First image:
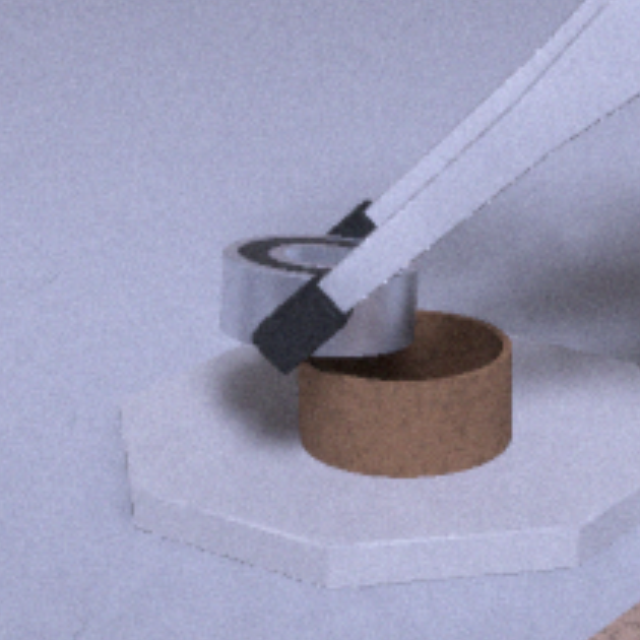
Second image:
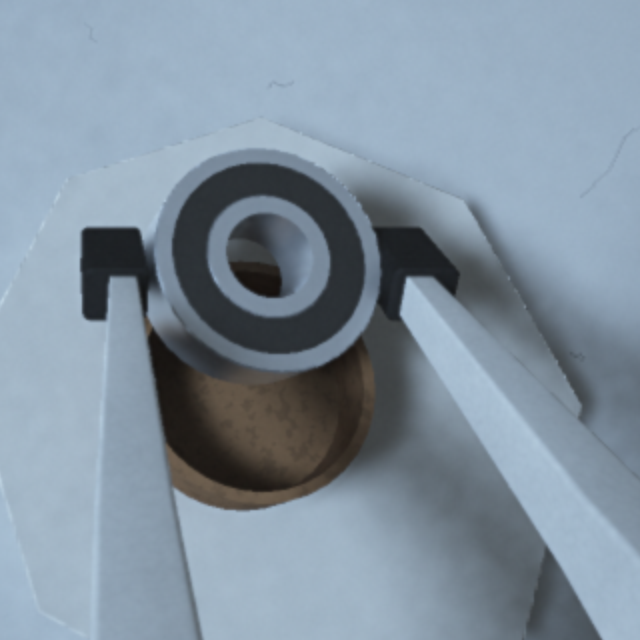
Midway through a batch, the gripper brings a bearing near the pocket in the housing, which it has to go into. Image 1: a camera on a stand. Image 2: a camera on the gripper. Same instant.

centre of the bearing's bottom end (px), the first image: (317, 330)
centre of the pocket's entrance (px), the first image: (404, 345)
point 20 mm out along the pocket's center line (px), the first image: (403, 234)
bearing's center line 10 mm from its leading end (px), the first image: (320, 274)
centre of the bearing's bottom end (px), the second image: (242, 277)
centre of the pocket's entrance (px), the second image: (252, 376)
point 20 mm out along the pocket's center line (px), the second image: (281, 345)
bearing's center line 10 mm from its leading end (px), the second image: (262, 260)
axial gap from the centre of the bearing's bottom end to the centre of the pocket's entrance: 2.2 mm
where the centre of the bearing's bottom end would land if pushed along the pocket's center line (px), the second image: (239, 281)
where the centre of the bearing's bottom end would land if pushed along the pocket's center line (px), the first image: (317, 342)
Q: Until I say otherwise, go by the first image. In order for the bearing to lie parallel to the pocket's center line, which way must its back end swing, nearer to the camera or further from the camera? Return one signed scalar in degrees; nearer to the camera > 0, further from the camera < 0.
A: 6
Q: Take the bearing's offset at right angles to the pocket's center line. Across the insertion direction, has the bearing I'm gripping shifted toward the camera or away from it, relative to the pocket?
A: It has shifted away from the camera.
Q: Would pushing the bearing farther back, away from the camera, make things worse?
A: Yes
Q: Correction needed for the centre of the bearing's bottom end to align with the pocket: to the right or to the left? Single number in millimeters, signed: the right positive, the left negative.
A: 15.1
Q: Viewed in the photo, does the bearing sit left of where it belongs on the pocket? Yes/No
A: Yes
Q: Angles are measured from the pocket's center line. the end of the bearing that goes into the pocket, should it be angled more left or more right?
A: right
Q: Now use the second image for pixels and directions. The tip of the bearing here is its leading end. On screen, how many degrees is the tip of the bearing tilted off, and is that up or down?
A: 4°, up
